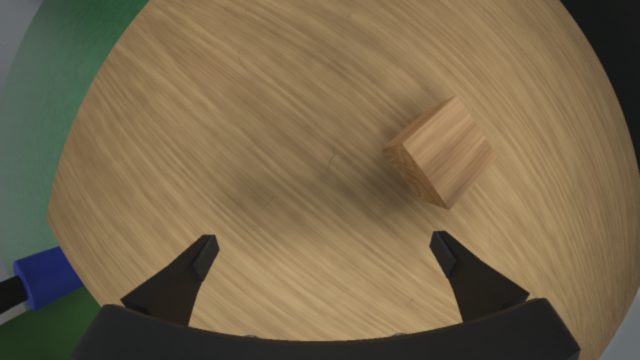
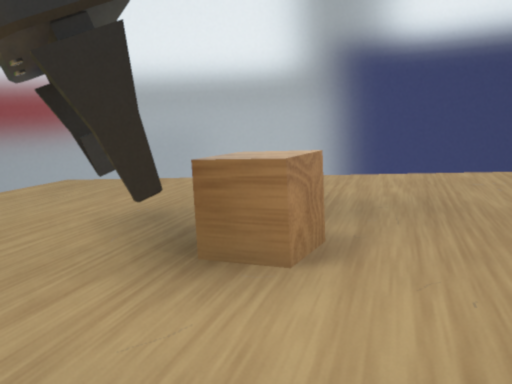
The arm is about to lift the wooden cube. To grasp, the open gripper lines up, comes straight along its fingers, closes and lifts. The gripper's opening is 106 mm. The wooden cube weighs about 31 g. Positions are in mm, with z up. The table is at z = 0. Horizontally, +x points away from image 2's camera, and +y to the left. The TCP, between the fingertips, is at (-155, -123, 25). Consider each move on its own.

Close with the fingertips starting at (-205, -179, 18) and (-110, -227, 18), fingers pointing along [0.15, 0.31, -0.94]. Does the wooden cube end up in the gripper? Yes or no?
No

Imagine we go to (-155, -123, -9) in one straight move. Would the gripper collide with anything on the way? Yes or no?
Yes

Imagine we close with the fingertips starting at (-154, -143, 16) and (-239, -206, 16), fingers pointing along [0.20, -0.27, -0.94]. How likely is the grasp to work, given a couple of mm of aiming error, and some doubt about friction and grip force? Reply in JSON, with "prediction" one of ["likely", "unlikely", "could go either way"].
{"prediction": "could go either way"}

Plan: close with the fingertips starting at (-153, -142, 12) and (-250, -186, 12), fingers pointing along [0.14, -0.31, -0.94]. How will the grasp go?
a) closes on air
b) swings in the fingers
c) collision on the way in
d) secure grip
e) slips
e

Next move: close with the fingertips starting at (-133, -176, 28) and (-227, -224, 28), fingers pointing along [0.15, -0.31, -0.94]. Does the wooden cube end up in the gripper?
No.

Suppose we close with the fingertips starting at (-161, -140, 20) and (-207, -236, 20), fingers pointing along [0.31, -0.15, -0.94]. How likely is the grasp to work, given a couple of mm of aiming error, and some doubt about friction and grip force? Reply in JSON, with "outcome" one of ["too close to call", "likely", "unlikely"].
{"outcome": "likely"}

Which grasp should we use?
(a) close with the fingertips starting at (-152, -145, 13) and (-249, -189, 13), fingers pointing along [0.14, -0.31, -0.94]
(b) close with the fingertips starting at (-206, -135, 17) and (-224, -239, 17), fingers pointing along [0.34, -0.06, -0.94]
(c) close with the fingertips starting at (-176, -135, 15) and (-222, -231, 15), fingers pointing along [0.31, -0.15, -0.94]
(c)

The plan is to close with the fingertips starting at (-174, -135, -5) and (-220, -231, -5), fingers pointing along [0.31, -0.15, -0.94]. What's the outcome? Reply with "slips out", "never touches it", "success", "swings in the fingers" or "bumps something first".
bumps something first

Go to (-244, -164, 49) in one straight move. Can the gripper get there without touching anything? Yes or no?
Yes

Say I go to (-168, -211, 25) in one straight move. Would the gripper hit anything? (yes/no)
yes

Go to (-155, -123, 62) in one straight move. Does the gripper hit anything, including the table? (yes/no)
no
